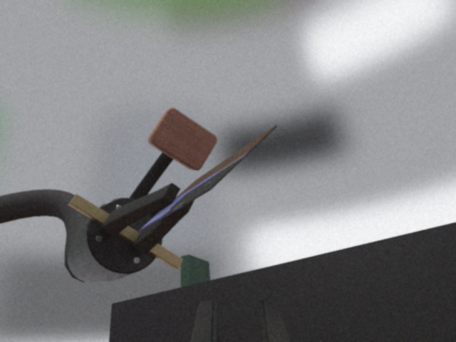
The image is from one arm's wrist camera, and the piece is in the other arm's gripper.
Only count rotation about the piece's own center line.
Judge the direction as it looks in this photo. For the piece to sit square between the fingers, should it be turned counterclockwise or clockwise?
counterclockwise

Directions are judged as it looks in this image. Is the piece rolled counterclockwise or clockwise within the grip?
clockwise
